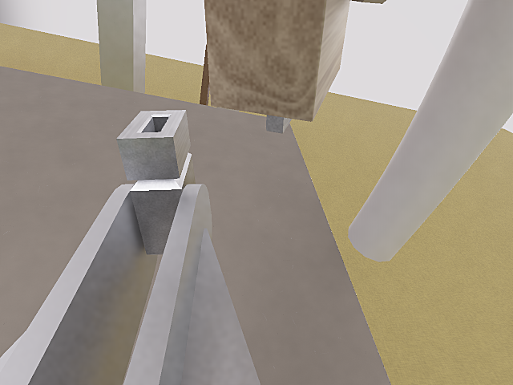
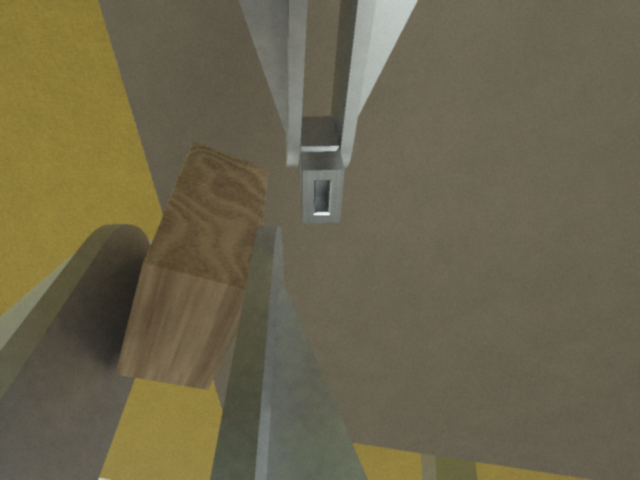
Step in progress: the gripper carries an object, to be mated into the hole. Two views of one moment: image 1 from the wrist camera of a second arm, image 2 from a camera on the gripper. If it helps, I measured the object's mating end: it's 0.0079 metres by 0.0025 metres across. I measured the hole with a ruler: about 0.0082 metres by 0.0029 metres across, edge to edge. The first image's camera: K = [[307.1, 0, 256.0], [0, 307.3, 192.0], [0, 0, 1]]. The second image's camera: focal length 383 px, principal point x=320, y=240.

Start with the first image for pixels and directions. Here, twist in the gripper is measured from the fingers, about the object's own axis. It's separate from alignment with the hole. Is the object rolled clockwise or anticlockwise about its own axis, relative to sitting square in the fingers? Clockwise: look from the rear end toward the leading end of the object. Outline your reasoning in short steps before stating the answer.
Across its leading end, its midline runs from x=274, y=120 to x=289, y=123
Square in the fingers, that would run from x=273, y=122 to x=290, y=121
So it's rolled about 24° clockwise
Answer: clockwise

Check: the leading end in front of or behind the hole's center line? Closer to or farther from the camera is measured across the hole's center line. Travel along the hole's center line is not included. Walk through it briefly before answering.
The first image: leading end at x=281, y=121, hole at x=155, y=122
The second image: leading end at x=218, y=190, hole at x=322, y=198
Let g be the gap along the axis, d the offset away from the first image's camera, and s the offset to the right in the first image
s ≈ 19.9 mm
In the first image it looks -2.0 mm out along the axis: 0.95 g + 0.3 d - 0.06 s = -2.0
In the second image it looks -4.3 mm out along the axis: 0.62 g + 0.78 d - 0.06 s = -4.3
Solving: g = 0.5 mm, d = -4.4 mm
Answer: in front

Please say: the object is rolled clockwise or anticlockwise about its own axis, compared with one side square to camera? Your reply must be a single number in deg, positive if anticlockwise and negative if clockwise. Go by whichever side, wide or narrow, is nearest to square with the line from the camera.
-15

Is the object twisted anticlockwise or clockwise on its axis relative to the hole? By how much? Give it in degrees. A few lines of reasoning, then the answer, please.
Across its leading end, its midline runs from x=274, y=120 to x=289, y=123
Matched to the hole, that would run from x=273, y=122 to x=290, y=121
So it's rolled about 24° clockwise
Answer: 24° clockwise

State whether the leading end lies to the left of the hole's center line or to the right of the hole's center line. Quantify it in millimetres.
19.9 mm right

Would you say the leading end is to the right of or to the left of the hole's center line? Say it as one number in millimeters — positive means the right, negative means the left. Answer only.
19.9

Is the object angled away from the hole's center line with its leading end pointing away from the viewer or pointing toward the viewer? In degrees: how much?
7° away

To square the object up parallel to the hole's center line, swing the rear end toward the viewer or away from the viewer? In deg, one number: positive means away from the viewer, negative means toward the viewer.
7
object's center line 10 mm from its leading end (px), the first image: x=286, y=53
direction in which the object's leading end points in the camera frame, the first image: [-0.01, 0.79, 0.62]
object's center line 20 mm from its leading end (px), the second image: x=201, y=257
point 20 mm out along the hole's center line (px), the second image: x=333, y=272
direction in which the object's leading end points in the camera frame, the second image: [-0.08, -0.60, 0.79]
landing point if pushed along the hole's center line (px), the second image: x=218, y=188
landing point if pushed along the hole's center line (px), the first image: x=281, y=125

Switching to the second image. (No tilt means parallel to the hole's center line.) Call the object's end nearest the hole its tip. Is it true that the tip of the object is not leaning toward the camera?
Yes
